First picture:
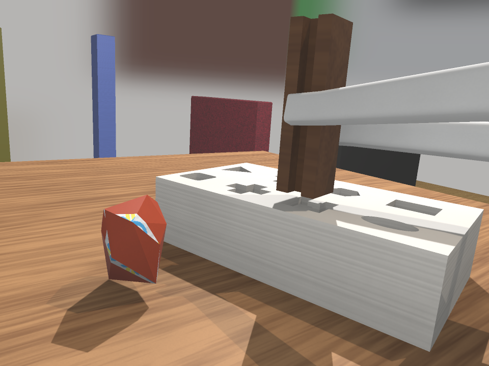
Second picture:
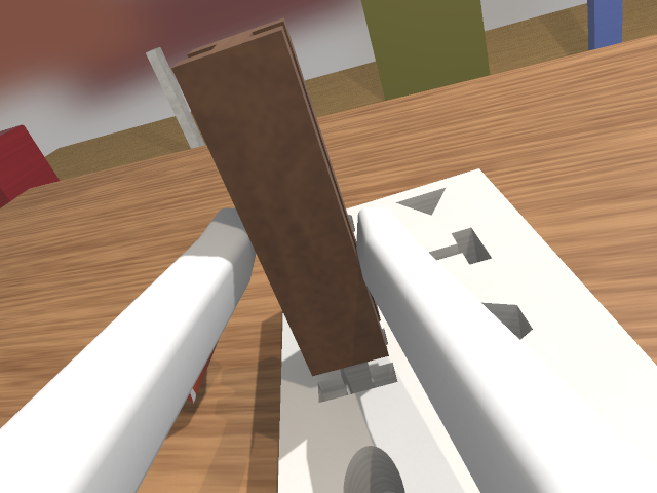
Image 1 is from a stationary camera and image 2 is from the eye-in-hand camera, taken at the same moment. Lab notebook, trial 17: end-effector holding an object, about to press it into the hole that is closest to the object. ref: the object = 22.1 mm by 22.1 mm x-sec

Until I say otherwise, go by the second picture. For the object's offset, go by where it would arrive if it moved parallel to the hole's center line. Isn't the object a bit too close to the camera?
No

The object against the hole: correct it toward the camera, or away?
toward the camera
